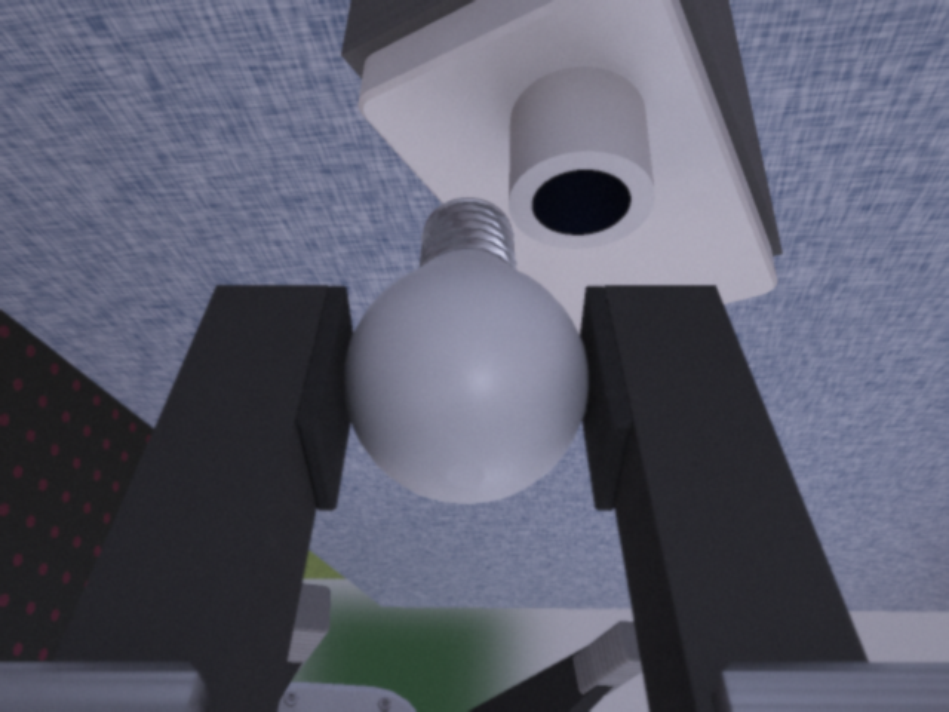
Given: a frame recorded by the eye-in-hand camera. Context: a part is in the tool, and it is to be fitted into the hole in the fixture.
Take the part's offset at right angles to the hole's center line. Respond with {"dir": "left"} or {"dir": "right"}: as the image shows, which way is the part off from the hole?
{"dir": "left"}

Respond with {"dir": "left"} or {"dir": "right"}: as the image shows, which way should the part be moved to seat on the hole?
{"dir": "right"}

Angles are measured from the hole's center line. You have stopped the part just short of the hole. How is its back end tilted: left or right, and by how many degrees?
Right, 3°

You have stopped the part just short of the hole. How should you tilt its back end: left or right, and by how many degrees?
Left, 3°

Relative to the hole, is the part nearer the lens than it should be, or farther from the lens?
Farther

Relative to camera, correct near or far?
Near

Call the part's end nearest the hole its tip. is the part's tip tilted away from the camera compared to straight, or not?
yes
